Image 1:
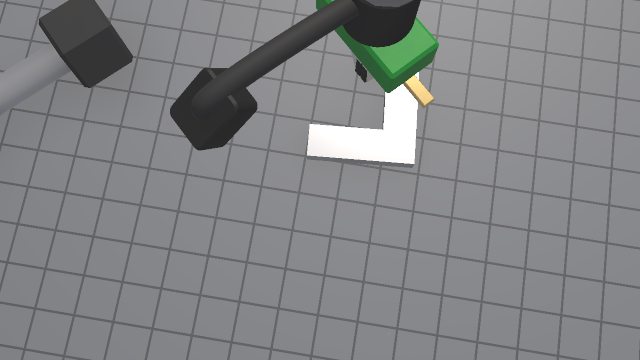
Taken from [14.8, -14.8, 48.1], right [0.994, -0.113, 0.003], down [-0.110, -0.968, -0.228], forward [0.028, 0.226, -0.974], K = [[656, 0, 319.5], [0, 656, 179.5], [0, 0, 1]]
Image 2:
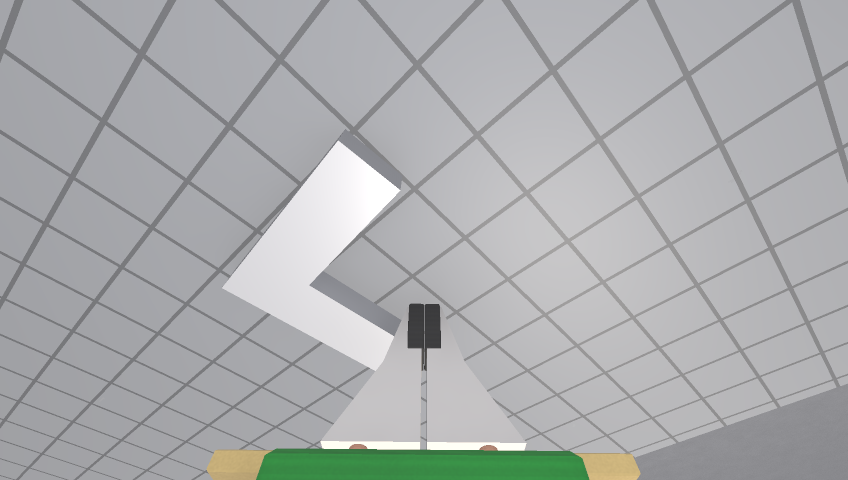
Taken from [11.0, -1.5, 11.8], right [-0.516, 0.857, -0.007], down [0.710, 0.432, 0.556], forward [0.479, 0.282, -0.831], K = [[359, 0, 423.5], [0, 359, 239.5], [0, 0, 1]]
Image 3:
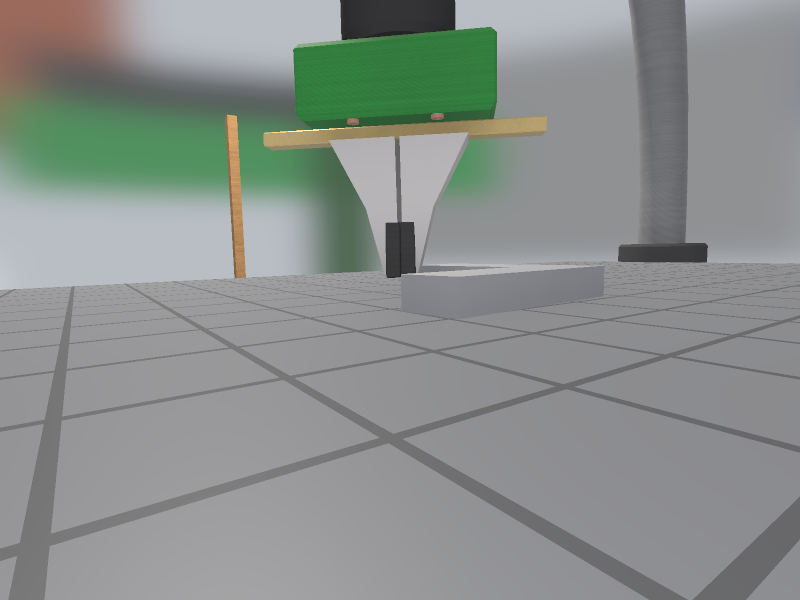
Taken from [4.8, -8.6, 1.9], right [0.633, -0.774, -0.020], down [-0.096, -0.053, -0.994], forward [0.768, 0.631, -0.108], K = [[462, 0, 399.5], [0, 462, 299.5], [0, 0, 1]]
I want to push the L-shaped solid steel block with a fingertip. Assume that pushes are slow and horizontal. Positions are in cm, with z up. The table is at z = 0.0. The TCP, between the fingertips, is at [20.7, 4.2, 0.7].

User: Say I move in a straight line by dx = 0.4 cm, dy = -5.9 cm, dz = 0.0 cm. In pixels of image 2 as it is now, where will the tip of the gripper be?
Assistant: [288, 264]

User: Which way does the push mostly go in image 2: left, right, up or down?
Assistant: left

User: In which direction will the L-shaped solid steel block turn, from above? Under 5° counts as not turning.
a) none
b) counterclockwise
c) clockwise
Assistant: a

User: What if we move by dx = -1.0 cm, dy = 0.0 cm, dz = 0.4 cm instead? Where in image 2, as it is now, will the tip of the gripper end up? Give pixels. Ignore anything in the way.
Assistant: [436, 306]

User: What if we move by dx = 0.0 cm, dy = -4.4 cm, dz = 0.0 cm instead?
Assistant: [328, 272]

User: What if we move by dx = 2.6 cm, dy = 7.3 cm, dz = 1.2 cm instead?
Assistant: [524, 418]
